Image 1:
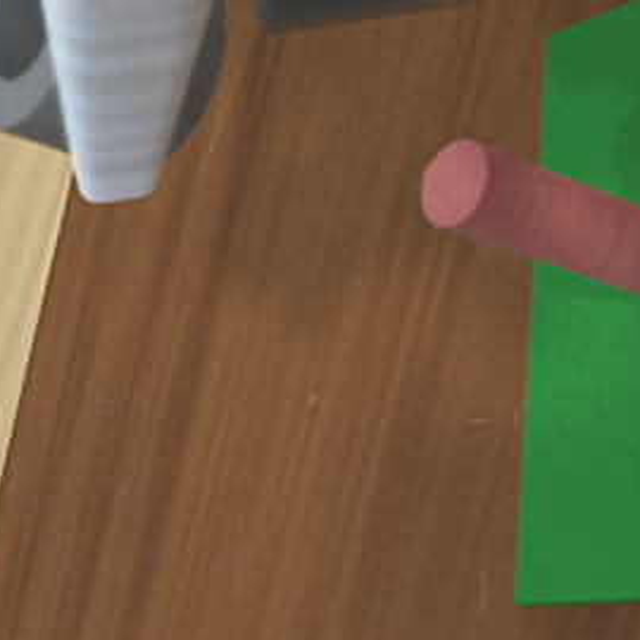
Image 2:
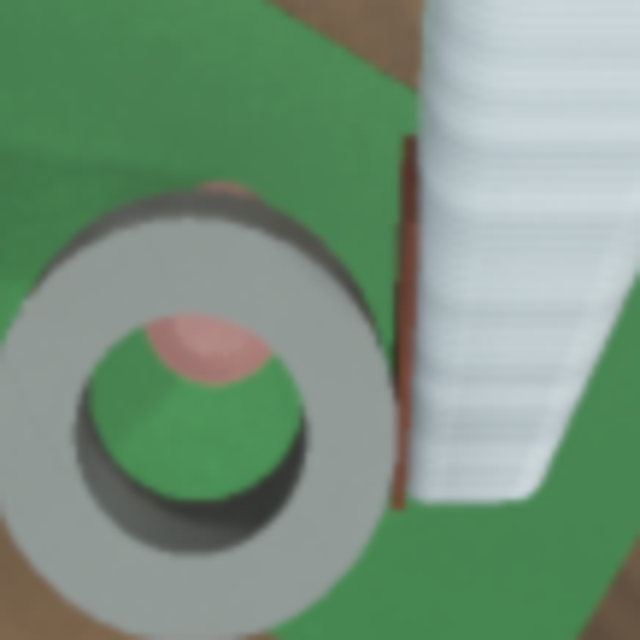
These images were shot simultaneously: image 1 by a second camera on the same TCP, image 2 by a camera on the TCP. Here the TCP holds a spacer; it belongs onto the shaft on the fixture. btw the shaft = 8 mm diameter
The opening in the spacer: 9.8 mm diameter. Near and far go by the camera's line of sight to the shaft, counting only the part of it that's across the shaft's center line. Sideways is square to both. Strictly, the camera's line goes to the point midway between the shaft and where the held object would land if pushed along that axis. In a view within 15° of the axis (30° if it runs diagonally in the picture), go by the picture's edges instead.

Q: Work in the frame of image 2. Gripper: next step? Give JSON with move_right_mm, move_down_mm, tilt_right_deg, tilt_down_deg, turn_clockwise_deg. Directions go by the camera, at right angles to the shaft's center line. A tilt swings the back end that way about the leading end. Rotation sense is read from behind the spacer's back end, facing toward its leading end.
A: {"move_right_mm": 0.4, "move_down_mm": 0.5, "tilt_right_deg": 0, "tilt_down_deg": 0, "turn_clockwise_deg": 0}
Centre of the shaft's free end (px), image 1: (440, 178)
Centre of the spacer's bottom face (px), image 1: (161, 67)
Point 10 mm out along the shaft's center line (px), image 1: (357, 148)
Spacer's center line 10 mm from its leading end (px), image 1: (56, 28)
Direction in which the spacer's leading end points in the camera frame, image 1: [0.82, 0.14, 0.56]
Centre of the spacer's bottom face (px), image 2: (197, 390)
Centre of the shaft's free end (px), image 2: (214, 313)
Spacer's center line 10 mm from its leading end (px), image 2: (192, 425)
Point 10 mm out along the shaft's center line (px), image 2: (211, 337)
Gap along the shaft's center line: 31.4 mm
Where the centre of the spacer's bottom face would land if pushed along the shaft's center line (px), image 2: (207, 303)
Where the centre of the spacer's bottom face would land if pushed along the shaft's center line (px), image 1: (442, 171)
